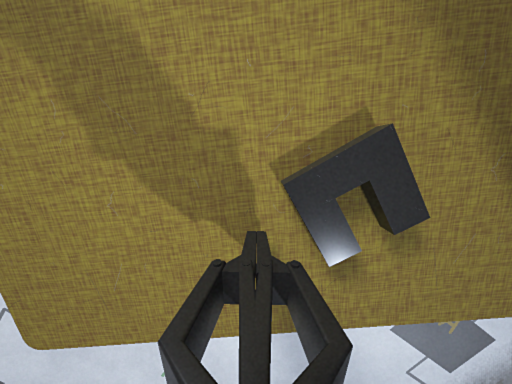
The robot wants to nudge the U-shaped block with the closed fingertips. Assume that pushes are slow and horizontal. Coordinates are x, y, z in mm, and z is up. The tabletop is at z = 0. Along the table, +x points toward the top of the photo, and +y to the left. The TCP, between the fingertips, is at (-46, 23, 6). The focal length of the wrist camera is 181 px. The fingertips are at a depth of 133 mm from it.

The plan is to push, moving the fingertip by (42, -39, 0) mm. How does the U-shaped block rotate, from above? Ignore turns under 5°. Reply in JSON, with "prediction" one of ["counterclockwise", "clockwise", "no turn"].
{"prediction": "clockwise"}

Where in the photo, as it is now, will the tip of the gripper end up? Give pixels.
(313, 188)

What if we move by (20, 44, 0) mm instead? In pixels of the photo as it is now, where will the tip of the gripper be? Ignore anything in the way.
(194, 218)
